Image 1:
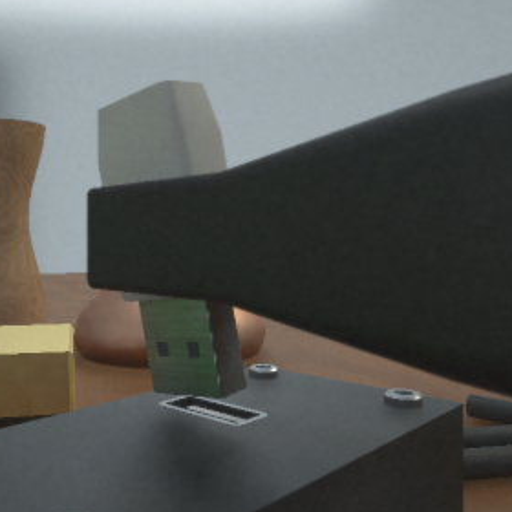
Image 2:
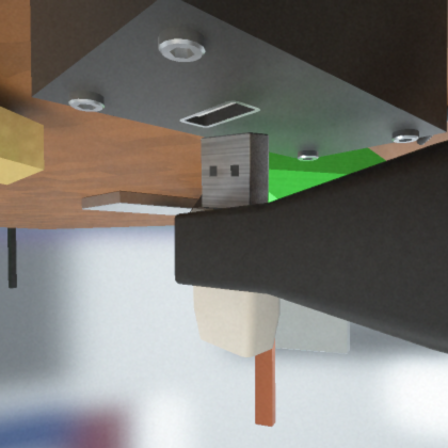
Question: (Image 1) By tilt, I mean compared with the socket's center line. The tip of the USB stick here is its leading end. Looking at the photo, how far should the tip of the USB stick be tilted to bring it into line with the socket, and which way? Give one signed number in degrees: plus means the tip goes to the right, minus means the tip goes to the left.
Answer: -9°
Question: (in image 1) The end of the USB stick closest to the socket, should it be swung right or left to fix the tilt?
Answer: It should be swung left.
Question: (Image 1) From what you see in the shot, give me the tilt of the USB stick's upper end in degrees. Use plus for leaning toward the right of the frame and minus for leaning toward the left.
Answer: -9°
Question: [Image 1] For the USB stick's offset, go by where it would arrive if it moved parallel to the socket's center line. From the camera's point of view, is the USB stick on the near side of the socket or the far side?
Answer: The near side.
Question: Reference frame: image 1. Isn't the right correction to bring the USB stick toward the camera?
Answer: No
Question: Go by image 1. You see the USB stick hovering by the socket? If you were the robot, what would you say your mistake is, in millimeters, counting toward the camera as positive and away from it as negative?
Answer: +2 mm
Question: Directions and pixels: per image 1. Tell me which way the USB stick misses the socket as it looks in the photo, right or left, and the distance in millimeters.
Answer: Left, 2 millimeters
